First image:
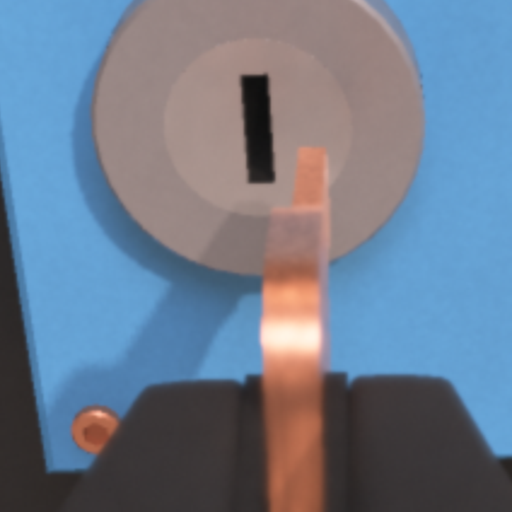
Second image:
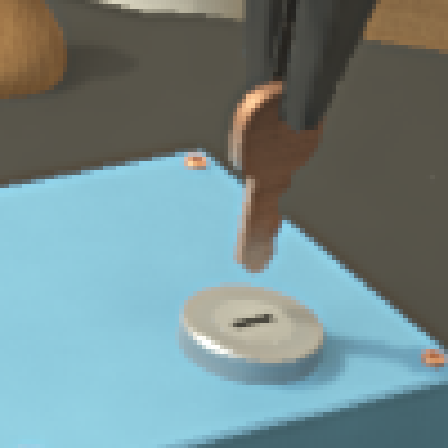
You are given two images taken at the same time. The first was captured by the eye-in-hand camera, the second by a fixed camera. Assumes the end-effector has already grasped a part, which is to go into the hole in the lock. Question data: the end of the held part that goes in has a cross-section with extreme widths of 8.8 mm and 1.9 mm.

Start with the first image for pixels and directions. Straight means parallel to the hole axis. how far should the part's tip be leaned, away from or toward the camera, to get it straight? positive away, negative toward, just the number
-2.5°

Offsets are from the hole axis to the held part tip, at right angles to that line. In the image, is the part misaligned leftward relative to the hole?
No

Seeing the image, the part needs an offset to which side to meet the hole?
The left

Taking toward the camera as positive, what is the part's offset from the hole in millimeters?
-1.3 mm

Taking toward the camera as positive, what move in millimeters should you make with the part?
1.3 mm

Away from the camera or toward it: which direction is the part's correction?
Toward the camera.
